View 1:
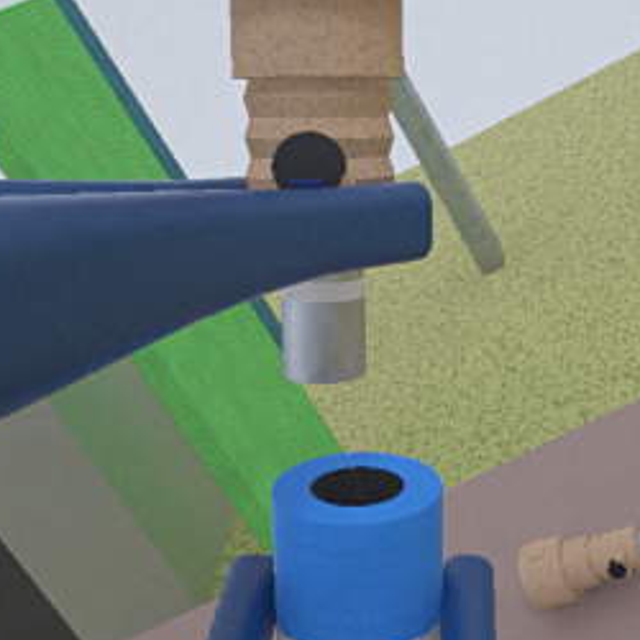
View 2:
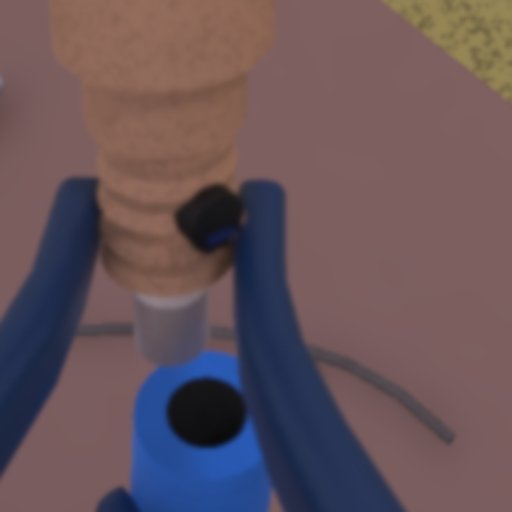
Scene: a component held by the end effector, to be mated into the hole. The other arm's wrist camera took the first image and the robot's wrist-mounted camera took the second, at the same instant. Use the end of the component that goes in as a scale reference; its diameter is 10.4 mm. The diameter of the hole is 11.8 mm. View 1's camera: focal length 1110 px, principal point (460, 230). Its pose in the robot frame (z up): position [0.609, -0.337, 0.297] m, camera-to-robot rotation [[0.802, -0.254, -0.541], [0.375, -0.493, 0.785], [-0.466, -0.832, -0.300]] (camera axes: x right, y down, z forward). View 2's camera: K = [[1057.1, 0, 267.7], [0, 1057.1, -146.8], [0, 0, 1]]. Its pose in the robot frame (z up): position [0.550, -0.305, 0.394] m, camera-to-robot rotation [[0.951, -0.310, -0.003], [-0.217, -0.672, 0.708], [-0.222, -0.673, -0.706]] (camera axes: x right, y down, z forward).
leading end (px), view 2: (172, 339)
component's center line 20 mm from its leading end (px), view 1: (321, 215)
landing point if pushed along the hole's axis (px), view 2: (168, 406)

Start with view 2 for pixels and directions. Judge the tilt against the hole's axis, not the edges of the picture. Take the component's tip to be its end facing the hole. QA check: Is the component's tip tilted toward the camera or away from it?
The tip is tilted 4° toward the camera.

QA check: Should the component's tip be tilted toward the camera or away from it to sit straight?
The tip should be tilted 4° away from the camera.
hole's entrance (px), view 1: (357, 485)

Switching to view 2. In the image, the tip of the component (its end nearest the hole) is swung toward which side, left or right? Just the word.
right

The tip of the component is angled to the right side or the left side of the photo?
It is angled to the right side.
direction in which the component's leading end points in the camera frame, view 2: [-0.01, 0.95, 0.33]
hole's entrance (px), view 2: (206, 411)
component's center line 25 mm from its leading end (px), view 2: (168, 188)
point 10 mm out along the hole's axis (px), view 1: (356, 409)
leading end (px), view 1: (325, 374)
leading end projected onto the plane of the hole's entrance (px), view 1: (328, 473)
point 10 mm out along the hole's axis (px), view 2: (210, 360)

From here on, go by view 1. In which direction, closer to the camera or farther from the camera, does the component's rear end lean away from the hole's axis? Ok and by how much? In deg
6° farther

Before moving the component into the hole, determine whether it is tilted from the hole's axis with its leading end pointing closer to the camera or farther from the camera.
closer
